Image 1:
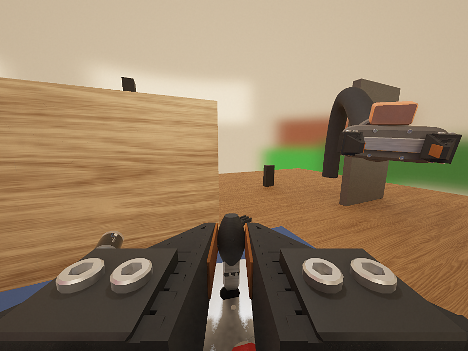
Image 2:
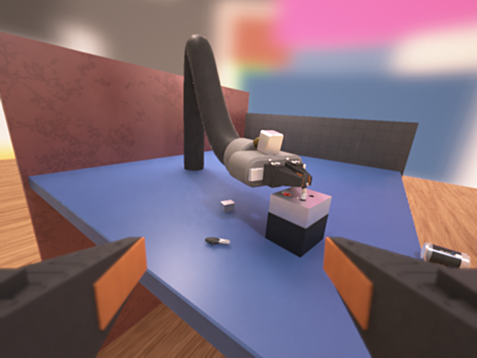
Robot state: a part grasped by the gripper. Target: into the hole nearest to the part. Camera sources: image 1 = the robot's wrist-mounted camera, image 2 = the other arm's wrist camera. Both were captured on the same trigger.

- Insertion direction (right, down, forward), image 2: [-0.07, 0.95, 0.29]

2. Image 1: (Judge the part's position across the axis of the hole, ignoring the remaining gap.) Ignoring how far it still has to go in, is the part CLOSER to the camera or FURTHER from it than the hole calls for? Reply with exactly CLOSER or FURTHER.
FURTHER

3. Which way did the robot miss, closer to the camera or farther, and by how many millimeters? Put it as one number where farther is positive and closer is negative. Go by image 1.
+0.9 mm
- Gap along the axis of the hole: 1.9 mm
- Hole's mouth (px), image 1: (229, 292)
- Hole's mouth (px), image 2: (302, 199)
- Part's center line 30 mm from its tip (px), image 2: (304, 176)
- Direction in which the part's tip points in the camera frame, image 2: [-0.02, 0.98, 0.22]
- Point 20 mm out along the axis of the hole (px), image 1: (229, 250)
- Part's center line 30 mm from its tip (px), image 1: (231, 225)
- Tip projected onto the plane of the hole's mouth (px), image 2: (302, 200)
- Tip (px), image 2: (302, 198)
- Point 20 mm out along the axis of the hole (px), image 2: (305, 185)

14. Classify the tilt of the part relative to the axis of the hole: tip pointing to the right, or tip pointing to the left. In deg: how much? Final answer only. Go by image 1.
0.0°

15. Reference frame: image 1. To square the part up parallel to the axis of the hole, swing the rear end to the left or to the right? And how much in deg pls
0.0°

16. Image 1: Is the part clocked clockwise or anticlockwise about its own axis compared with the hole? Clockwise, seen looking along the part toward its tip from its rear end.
Clockwise

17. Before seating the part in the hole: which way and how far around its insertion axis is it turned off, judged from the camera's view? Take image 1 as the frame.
clockwise 6.7°

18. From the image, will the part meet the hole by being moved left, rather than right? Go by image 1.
Yes

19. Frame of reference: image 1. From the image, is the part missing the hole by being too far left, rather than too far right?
No

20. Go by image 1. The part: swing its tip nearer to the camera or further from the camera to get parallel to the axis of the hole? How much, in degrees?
Nearer, 5.2°

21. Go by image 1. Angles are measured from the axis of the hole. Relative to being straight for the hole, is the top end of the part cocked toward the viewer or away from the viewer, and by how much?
Toward the viewer, 5.2°
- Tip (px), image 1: (231, 287)
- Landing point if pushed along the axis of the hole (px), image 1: (231, 290)

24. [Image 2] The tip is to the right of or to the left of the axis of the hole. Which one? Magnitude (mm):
Right, 0.3 mm
